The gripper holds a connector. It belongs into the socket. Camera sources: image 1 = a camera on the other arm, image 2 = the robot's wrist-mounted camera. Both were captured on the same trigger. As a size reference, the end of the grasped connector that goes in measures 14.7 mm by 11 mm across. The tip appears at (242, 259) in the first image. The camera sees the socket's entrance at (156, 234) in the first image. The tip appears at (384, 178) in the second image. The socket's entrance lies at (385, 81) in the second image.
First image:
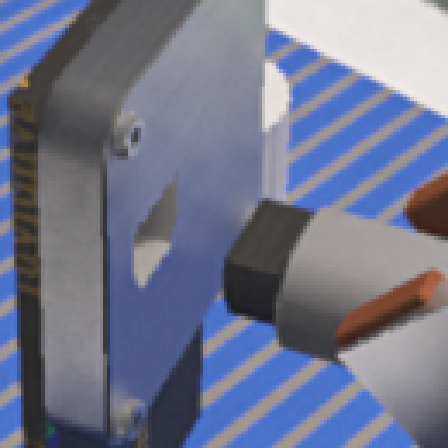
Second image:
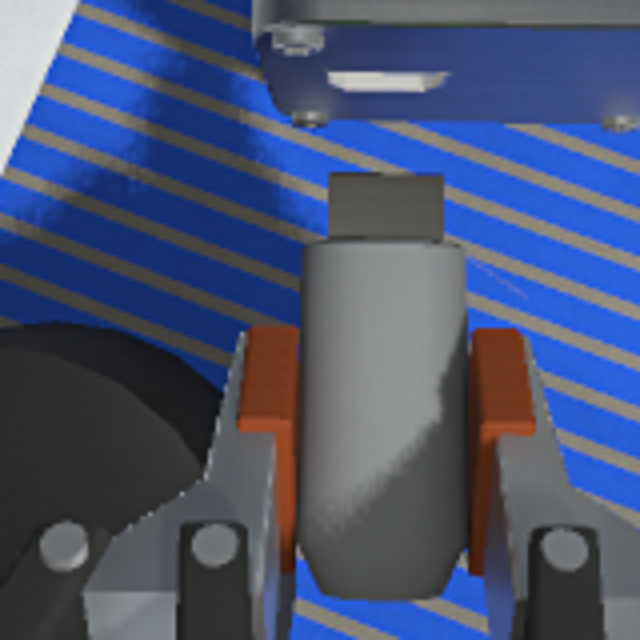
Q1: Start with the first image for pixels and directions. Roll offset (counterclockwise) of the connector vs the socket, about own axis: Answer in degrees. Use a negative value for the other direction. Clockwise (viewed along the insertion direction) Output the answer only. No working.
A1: 0
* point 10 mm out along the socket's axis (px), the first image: (221, 253)
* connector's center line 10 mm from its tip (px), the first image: (309, 278)
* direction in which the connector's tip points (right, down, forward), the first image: [-0.91, -0.21, 0.35]
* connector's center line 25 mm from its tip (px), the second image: (383, 374)
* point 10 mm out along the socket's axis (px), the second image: (385, 155)
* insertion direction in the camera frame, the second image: [0.01, -0.97, 0.24]
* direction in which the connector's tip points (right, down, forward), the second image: [0.01, -0.97, 0.24]
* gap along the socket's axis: 13.0 mm
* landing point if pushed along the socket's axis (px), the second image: (385, 81)
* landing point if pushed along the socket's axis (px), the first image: (156, 234)
